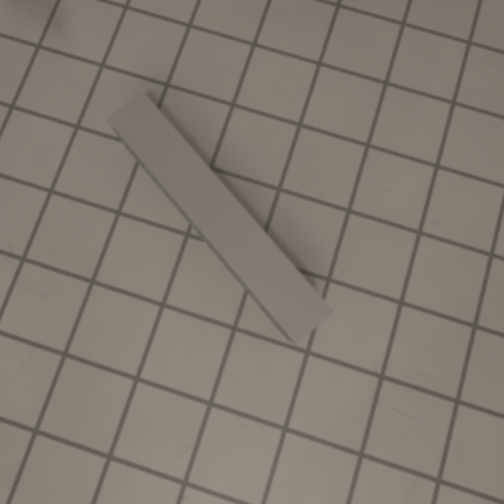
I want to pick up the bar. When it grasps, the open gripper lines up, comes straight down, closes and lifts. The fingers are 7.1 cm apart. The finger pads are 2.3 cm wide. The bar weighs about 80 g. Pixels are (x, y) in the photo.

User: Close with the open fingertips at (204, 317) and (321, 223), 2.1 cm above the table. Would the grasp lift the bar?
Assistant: Yes.
